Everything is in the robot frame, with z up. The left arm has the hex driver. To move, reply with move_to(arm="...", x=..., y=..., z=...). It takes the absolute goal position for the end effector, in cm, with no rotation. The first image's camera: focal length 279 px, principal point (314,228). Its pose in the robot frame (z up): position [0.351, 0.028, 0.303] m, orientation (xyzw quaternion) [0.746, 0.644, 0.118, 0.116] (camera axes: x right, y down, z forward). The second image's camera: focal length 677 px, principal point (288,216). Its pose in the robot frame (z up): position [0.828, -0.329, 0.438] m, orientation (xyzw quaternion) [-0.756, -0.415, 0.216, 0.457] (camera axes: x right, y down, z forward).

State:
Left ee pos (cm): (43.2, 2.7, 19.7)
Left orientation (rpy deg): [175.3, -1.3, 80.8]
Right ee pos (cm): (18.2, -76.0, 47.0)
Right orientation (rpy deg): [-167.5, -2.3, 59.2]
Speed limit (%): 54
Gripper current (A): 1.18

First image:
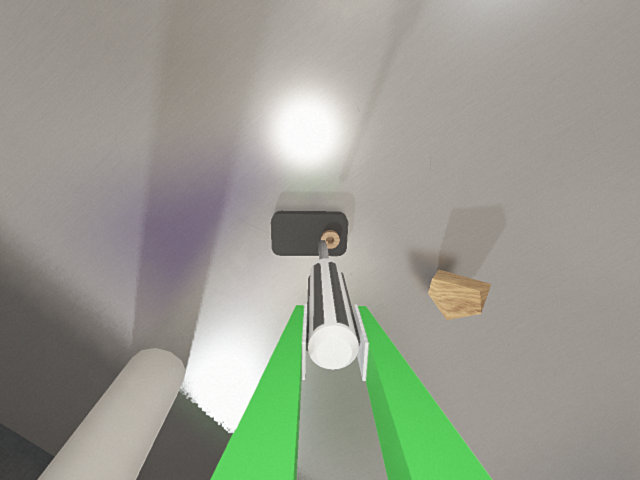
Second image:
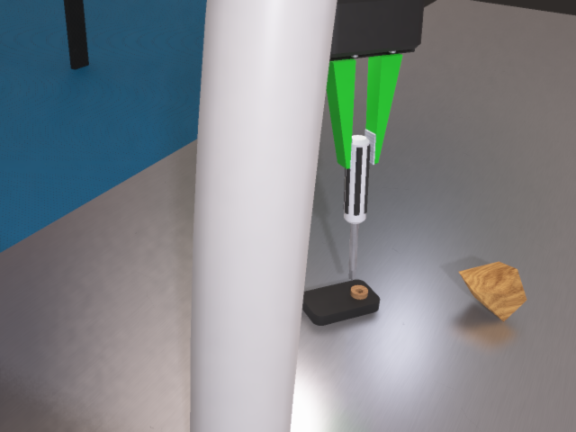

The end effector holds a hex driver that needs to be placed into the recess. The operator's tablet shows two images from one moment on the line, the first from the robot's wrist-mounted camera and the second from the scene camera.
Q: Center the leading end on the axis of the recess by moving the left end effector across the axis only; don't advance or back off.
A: move_to(arm="left", x=43.6, y=3.4, z=19.7)
